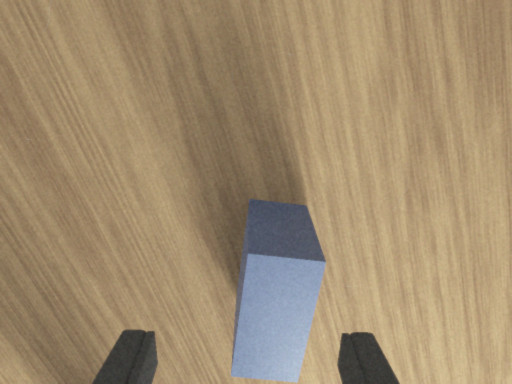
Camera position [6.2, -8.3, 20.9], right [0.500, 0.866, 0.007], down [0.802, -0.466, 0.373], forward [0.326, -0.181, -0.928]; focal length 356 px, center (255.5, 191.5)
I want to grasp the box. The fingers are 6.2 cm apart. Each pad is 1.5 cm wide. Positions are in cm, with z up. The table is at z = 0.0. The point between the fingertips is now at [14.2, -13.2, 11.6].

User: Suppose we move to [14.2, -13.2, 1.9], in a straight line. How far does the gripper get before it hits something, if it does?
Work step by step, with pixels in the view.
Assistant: Path of the gripper's tip: [248, 347] to [250, 220]
Height above the table: 11.6 cm to 1.9 cm
After 5.1 cm, a finger hits the box at [319, 261].
Answer: About 5.1 cm
